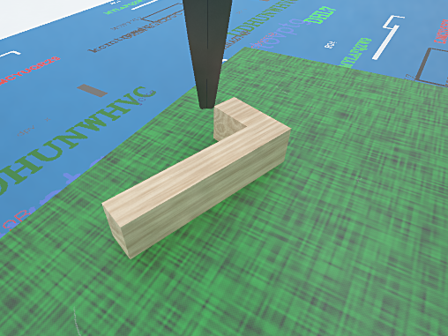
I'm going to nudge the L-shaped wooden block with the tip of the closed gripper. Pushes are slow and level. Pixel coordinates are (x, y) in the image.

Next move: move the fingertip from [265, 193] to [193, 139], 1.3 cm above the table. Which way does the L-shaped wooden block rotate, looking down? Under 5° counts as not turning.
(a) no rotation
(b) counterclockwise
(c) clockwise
b
